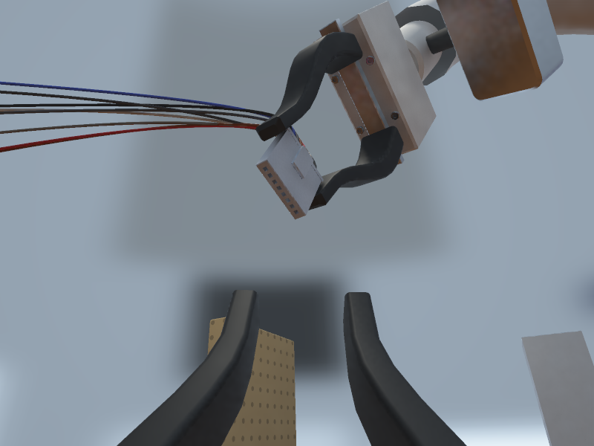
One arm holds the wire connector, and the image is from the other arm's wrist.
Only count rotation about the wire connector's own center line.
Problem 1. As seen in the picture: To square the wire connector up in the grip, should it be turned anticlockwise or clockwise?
Clockwise
